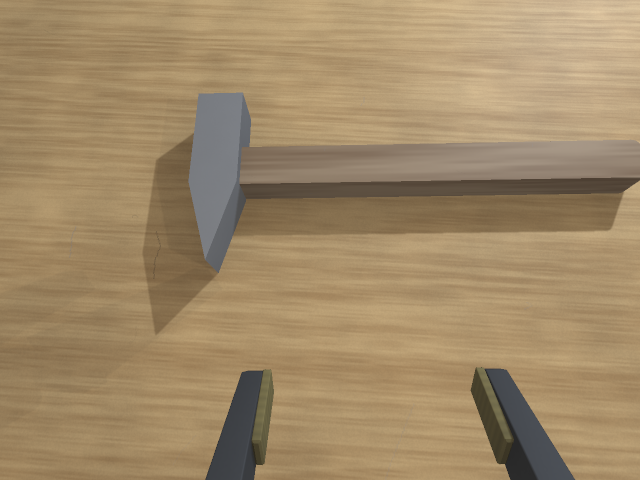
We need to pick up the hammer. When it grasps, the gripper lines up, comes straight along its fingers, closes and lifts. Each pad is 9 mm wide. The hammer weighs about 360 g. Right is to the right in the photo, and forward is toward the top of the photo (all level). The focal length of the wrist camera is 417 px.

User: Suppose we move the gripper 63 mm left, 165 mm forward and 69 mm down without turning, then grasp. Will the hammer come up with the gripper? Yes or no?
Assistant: No

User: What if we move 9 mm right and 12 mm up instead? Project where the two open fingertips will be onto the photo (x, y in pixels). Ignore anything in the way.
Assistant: (305, 378) and (528, 376)

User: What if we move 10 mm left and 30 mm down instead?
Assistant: (256, 381) and (413, 380)
